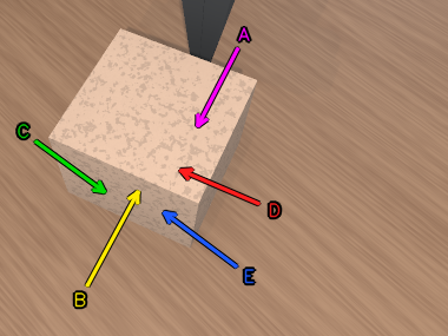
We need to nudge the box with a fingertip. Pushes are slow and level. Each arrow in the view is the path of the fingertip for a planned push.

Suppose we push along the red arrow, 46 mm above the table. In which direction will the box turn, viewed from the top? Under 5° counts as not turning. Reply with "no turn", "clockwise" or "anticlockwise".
clockwise
